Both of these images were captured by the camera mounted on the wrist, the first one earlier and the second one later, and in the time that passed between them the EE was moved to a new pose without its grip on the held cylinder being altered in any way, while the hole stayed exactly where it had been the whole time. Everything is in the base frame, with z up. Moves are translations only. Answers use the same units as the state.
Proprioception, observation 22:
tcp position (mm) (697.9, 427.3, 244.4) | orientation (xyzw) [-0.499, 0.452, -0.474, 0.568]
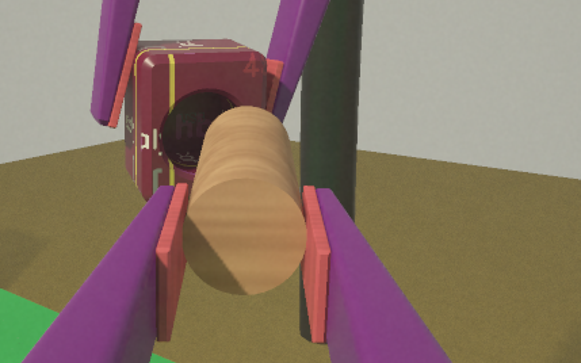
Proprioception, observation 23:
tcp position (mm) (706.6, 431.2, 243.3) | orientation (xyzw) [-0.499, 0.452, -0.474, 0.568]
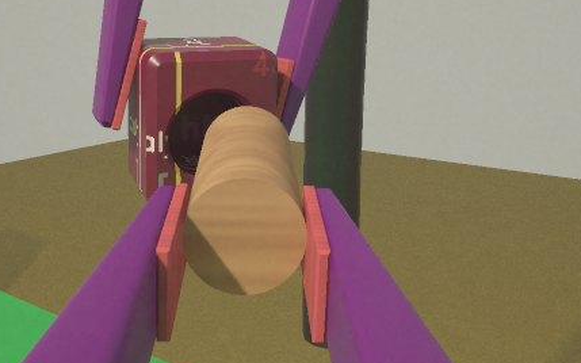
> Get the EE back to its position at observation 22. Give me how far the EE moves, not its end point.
(-8.7, -3.9, 1.1)
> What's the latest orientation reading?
[-0.499, 0.452, -0.474, 0.568]
